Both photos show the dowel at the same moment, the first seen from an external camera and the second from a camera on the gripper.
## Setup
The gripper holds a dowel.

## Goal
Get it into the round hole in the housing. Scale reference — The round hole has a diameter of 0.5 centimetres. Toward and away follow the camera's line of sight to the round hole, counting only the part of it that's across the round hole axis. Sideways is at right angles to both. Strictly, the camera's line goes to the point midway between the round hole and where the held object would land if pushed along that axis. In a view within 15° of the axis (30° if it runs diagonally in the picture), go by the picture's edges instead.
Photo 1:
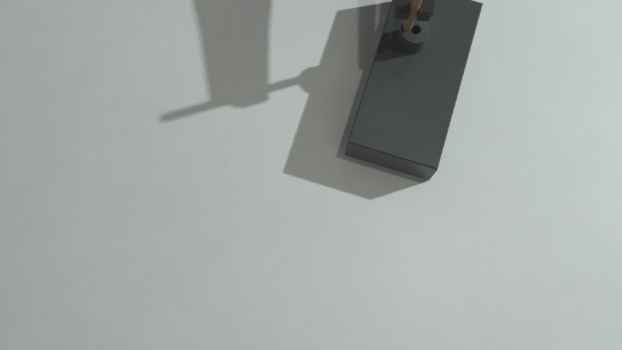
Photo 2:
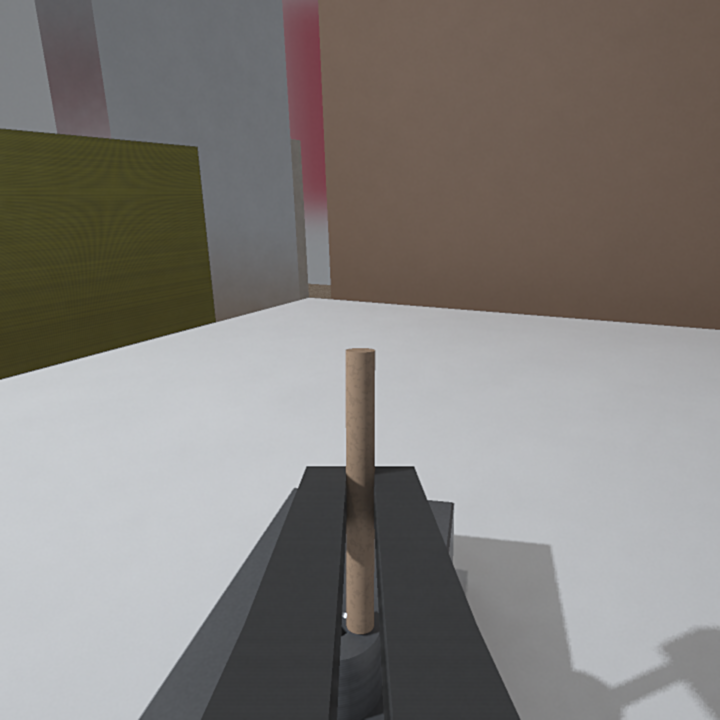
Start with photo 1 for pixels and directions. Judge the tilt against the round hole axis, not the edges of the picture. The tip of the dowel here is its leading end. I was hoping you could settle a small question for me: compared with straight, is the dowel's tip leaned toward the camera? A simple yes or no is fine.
No
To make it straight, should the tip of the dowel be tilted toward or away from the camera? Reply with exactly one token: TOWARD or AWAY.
TOWARD
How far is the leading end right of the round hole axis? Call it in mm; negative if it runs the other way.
-4
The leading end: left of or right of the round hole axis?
Left
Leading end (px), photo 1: (407, 27)
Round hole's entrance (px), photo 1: (415, 29)
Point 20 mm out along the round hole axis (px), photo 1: (422, 10)
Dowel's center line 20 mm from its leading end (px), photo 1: (413, 11)
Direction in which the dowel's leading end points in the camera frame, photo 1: [0.02, 0.14, 0.99]
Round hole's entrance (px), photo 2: (335, 624)
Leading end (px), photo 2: (360, 624)
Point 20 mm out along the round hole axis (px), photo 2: (330, 520)
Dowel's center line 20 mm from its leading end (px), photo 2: (360, 513)
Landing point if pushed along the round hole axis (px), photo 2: (360, 626)
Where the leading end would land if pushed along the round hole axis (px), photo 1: (407, 27)
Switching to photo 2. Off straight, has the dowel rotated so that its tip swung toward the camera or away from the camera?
Toward the camera
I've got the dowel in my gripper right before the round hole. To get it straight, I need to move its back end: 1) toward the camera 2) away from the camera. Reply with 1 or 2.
1
